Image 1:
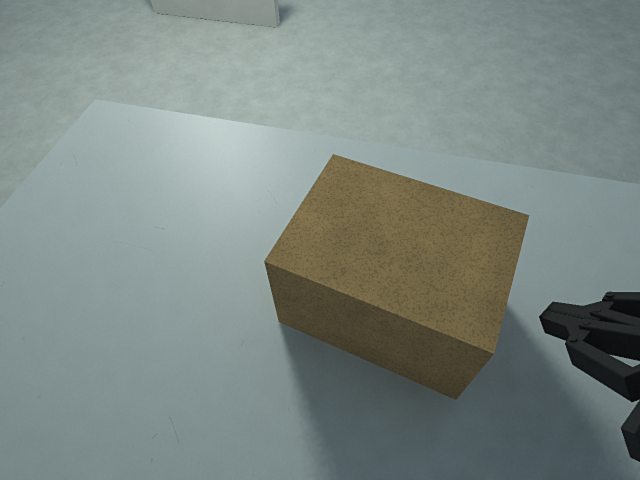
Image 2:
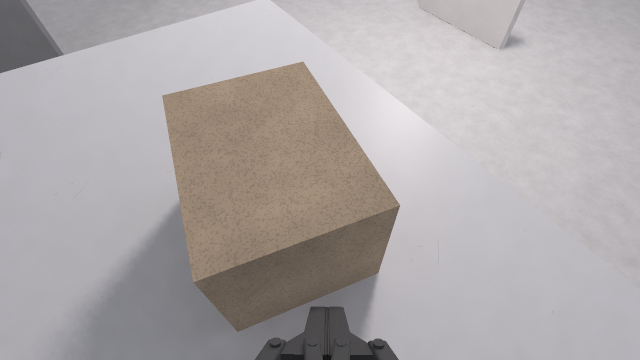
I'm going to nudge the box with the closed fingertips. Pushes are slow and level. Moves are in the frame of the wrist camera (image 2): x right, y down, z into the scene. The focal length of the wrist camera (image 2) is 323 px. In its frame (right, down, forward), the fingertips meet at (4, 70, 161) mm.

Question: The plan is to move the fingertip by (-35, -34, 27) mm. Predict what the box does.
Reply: It slides, and turns clockwise by about 10° (seen from above).
